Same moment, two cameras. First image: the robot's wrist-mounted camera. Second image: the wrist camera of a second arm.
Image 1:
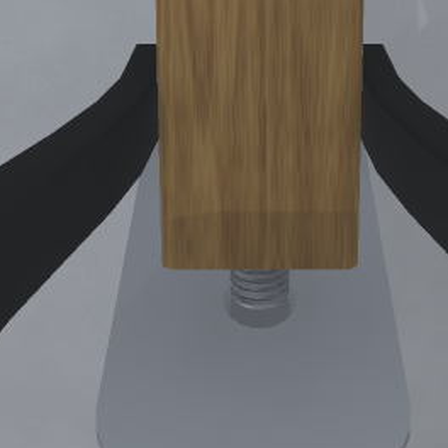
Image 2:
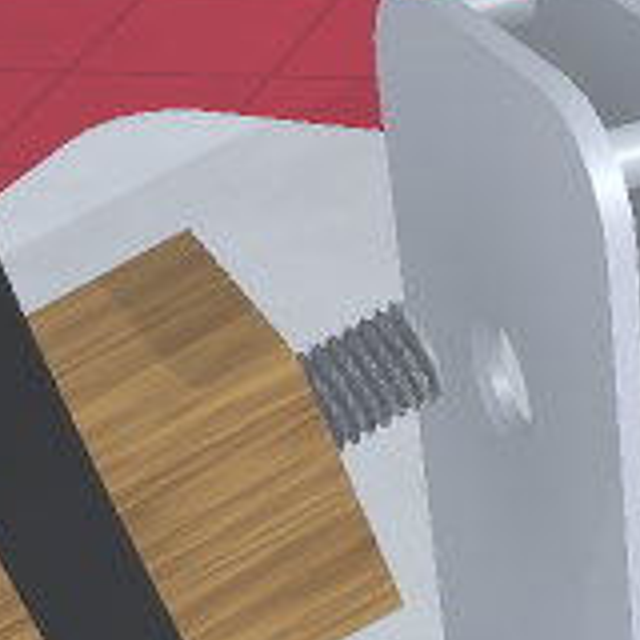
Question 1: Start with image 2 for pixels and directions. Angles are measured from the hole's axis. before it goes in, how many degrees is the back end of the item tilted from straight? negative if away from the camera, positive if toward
-7°

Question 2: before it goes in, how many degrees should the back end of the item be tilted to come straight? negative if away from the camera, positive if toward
+7°

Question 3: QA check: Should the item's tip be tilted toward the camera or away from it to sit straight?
The tip should be tilted 7° away from the camera.

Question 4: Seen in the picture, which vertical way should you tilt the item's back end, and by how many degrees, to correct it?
Up, 11°

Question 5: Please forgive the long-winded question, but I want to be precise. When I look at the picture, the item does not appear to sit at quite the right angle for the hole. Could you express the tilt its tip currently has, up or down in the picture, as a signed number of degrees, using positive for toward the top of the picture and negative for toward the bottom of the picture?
+11°

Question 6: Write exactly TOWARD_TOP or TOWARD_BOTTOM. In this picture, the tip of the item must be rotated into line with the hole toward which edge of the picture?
TOWARD_BOTTOM

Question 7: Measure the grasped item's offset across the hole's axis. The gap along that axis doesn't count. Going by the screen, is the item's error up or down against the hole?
The error is up on the screen.

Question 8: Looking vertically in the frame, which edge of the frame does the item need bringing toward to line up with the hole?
The bottom edge

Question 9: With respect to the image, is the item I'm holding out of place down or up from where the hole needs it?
up

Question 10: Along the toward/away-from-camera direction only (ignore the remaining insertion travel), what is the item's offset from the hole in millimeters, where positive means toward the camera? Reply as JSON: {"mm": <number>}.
{"mm": 3}
